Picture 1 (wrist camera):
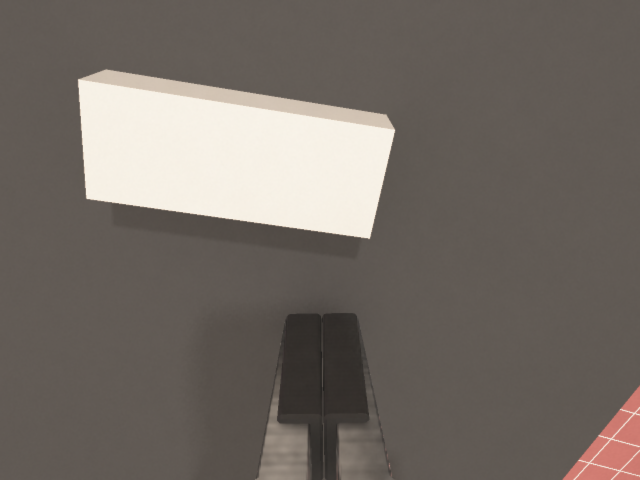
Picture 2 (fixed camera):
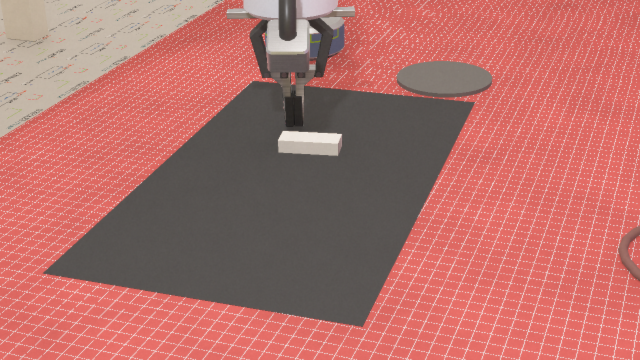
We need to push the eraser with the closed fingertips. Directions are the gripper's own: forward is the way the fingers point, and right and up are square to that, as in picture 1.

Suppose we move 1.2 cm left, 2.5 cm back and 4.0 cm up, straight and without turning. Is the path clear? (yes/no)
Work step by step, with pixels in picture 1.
Path of the gripper's tip: (322, 342) to (231, 229)
Height above the table: 0.6 cm to 3.1 cm
Nothing is in the way.
Answer: yes
